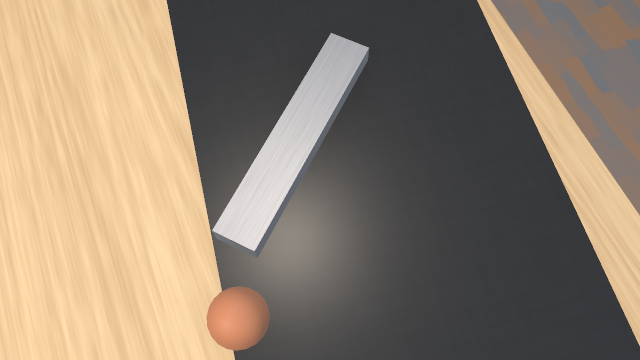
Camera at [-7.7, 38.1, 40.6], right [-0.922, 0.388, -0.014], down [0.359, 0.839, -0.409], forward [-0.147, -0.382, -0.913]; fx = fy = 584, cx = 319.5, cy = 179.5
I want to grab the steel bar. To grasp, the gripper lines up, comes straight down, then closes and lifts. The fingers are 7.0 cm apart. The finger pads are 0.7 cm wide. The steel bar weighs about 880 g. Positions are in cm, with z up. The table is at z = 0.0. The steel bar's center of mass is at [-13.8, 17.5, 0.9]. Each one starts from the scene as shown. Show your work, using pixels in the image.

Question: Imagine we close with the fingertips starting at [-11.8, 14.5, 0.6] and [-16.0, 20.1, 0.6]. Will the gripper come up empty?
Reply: Open fingertips: [259, 117] and [336, 158]
Their height above the table: 0.6 cm
Way in: clear.
The fingers overlap it by 1.1 cm from their tips.
Width at the pads: 3.4 cm
Once gripped, the pads press on it about 5° from head-on.
Weight: about 880 g
Center of mass: [296, 138], 0.2 cm horizontally from the middle of where it's gripped
The pads can hold that.
Answer: No.

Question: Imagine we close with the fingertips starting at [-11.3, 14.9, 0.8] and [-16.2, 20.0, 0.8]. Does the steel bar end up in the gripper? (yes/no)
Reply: Open fingertips: [255, 123] and [337, 154]
Their height above the table: 0.8 cm
Way in: clear.
The fingers overlap it by 1.0 cm from their tips.
Width at the pads: 3.4 cm
Once gripped, the pads press on it head-on.
Weight: about 880 g
Center of mass: [296, 138], 0.1 cm horizontally from the middle of where it's gripped
The pads can hold that.
Answer: yes

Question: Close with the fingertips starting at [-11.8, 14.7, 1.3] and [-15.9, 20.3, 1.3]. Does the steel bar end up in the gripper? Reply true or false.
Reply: Open fingertips: [259, 115] and [336, 156]
Their height above the table: 1.3 cm
Way in: clear.
The fingers overlap it by 0.4 cm from their tips.
Width at the pads: 3.4 cm
Once gripped, the pads press on it about 5° from head-on.
Weight: about 880 g
Center of mass: [296, 138], 0.1 cm horizontally from the middle of where it's gripped
The pads can hold that.
Answer: true

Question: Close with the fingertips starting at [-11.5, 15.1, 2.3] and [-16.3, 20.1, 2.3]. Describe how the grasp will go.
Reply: Open fingertips: [255, 114] and [340, 146]
Their height above the table: 2.3 cm
Way in: clear.
Between the pads: nothing. They close 0.6 cm short of it.
Answer: The fingers miss it, and close on air.
